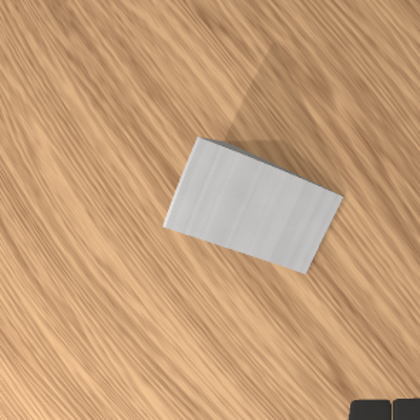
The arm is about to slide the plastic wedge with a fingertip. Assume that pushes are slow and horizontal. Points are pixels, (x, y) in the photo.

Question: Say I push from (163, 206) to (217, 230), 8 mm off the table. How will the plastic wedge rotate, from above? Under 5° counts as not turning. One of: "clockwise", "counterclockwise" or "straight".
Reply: counterclockwise
